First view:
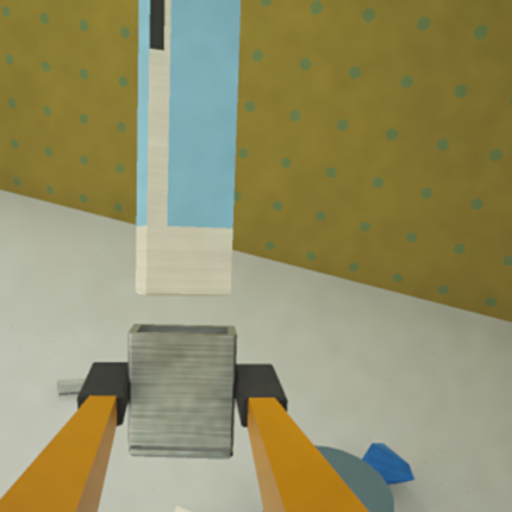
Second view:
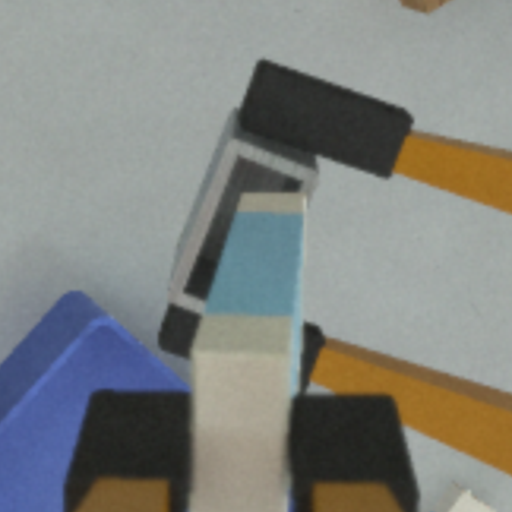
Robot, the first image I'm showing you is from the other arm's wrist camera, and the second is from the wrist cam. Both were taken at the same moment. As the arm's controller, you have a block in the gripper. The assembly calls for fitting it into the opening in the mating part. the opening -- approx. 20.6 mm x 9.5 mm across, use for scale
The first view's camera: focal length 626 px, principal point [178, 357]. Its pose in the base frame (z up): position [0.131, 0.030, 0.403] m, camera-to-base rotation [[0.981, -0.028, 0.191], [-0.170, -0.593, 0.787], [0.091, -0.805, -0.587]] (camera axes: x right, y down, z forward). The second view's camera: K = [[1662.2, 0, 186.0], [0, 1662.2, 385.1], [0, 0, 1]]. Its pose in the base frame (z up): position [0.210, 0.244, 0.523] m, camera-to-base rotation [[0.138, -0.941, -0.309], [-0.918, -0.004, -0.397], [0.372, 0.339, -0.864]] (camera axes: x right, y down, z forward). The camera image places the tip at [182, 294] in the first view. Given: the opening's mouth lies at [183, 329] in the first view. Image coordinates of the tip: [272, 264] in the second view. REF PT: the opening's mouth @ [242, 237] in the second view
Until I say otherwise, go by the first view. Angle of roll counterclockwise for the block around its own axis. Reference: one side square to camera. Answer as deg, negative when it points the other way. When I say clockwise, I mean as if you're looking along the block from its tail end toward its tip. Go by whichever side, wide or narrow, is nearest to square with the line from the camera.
19.2
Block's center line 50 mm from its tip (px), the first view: [188, 53]
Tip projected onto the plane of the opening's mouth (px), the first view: [182, 332]

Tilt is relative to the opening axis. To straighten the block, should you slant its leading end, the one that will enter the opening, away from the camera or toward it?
away
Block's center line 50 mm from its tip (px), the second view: [254, 367]

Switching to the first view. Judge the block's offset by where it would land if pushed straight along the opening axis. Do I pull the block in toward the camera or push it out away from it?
Push it out away from the camera, 4 mm.

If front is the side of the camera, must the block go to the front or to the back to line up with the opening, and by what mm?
To the back, 4 mm.
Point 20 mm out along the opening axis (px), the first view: [184, 241]
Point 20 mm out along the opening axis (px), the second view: [241, 273]
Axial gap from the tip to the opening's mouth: 9 mm

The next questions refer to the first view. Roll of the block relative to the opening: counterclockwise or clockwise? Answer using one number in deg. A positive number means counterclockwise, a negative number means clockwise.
21.2
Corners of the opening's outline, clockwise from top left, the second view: [237, 155], [303, 181], [246, 317], [182, 292]
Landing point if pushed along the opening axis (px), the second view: [272, 250]
